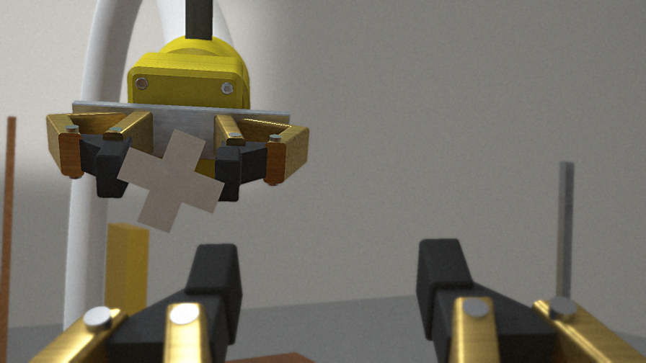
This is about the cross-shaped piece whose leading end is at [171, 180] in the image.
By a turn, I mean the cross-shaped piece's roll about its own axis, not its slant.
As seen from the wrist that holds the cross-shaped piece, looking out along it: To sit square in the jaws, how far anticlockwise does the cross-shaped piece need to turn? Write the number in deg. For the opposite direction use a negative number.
-19
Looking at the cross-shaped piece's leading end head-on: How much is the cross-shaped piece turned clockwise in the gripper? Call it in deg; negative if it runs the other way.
19
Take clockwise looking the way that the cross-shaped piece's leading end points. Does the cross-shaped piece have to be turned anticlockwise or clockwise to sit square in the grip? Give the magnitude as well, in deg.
19° clockwise
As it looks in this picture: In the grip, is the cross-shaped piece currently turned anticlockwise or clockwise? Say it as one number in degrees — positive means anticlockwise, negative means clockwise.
-19
